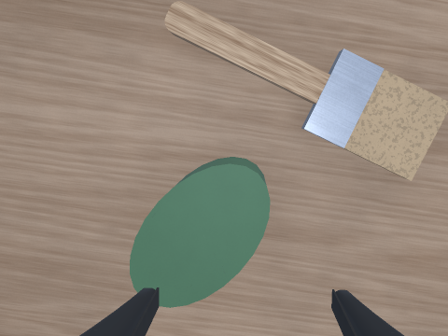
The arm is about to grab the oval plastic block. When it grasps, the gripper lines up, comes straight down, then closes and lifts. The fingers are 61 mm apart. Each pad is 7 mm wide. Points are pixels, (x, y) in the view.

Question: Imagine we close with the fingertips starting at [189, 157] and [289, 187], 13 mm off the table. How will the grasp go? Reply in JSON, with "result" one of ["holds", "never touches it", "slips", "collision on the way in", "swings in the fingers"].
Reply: {"result": "slips"}
